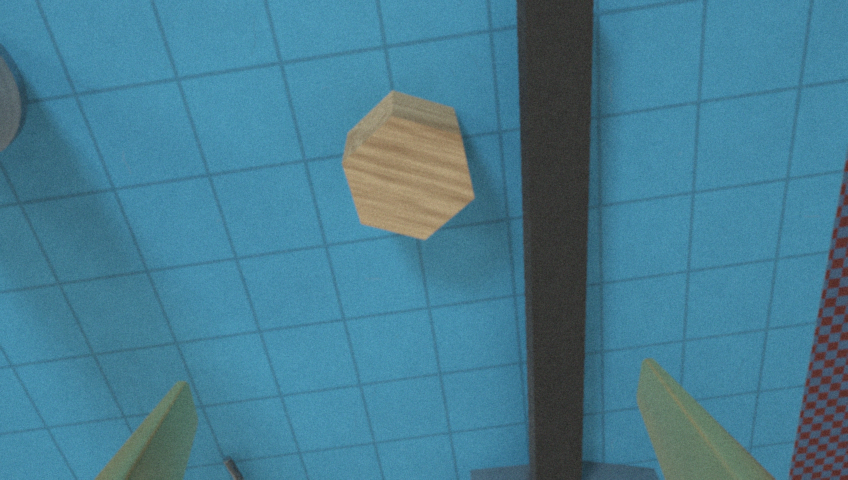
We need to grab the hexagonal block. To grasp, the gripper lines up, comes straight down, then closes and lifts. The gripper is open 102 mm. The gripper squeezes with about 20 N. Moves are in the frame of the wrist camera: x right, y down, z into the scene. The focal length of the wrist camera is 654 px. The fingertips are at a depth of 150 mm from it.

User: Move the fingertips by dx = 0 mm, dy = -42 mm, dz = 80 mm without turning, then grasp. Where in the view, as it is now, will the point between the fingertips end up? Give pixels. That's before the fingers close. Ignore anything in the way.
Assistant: (420, 218)

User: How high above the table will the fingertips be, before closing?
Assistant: 21 mm

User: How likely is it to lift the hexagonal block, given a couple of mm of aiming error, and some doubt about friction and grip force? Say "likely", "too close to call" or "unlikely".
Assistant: too close to call
